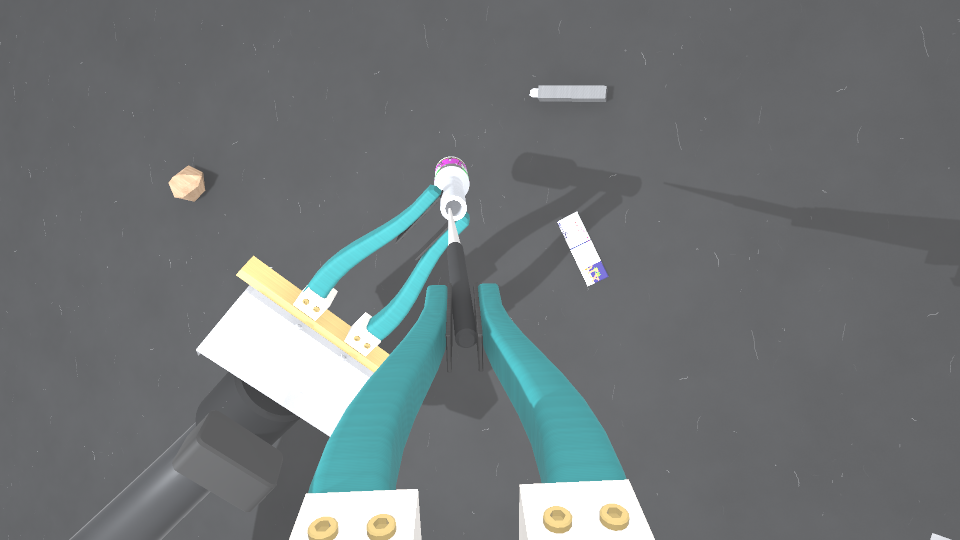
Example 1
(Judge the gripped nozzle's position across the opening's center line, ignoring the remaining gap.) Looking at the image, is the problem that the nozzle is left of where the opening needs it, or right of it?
It's left of it.
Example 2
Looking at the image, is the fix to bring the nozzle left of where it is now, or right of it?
The fix is to bring it right.
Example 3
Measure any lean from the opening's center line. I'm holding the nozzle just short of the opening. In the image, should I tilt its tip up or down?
Down
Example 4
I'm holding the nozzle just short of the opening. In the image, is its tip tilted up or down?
Up
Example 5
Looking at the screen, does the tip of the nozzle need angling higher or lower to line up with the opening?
Lower
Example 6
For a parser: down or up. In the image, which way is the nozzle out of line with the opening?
up
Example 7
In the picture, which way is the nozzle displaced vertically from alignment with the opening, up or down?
Up
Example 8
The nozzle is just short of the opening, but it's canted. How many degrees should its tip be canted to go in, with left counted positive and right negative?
-2°
